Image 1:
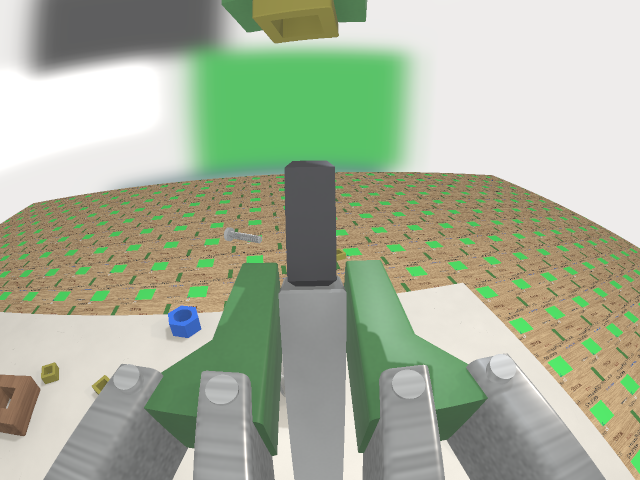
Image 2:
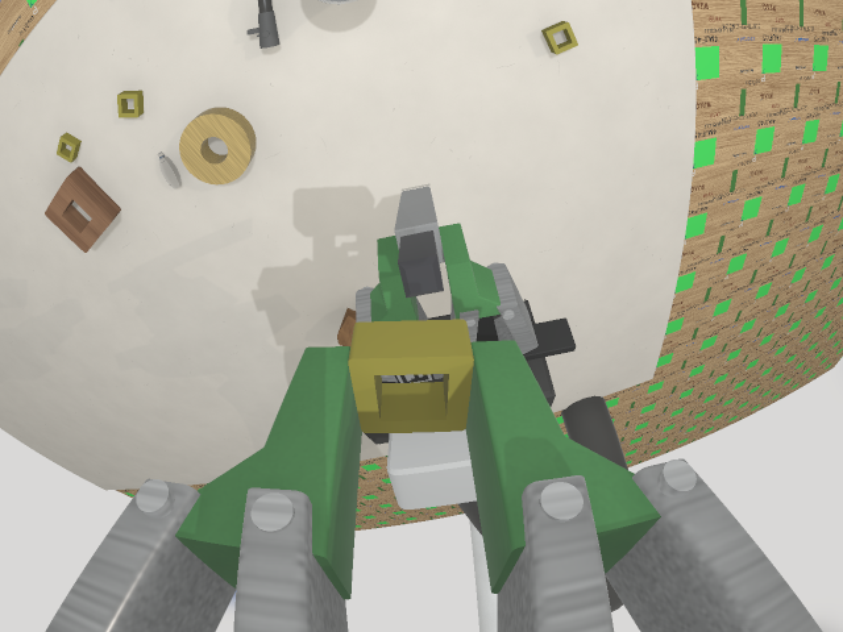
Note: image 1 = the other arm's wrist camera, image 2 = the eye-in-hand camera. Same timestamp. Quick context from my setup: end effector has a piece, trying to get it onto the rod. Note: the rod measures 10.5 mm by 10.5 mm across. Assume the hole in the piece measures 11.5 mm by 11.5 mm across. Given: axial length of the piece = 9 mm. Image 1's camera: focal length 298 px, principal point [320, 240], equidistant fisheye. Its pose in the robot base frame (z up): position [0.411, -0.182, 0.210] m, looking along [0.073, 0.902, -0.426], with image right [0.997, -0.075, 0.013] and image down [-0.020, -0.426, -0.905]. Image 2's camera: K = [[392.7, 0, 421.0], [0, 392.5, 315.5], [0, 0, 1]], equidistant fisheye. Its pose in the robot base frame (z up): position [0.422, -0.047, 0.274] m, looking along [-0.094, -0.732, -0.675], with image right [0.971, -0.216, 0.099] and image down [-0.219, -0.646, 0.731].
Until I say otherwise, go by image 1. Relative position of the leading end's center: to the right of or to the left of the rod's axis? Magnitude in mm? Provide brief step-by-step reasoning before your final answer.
Leading end at [298, 27], rod at [309, 163]
Gap along the axis ≈ 36.7 mm
Pushed straight on, it lands at [299, 163]
Its miss has a component of 9.8 px to the left
Scale that way ≈ 4.45 px/mm
Offset = 9.8 / 4.45 = 2.2 mm
Answer: 2.2 mm left

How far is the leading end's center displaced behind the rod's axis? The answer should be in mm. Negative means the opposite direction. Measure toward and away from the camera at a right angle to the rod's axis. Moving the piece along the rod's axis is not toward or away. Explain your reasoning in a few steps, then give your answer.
Image 1: leading end at [298, 27], rod at [309, 163]
Image 2: leading end at [411, 360], rod at [421, 279]
Let g be the gap along the axis, d the offset away from image 1's camera, and s the offset to the right in image 1
s ≈ -2.2 mm
In image 1 it looks 36.2 mm out along the axis: 0.99 g - 0.16 d = 36.2
In image 2 it looks 14.4 mm out along the axis: 0.39 g - 0.91 d - 0.16 s = 14.4
Solving: g = 36.6 mm, d = 0.3 mm
Answer: 0.3

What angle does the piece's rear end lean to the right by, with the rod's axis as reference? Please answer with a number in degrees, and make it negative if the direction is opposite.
-1

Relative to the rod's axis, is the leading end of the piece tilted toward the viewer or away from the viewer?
Away

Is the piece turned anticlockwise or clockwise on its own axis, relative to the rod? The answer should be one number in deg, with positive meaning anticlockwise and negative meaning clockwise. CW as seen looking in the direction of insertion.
-10

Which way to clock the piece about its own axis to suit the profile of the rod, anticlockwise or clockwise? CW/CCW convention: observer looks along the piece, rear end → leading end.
Anticlockwise
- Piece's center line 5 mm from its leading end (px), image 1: [298, 11]
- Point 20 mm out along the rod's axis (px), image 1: [308, 81]
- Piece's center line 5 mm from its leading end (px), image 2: [412, 381]
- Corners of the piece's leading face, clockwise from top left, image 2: [353, 320], [467, 318], [460, 393], [365, 396]
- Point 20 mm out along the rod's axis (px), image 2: [422, 315]
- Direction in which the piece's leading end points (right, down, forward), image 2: [-0.03, -0.60, 0.80]
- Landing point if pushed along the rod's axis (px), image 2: [412, 280]

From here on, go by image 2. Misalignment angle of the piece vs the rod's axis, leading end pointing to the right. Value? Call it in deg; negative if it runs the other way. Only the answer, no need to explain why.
-1
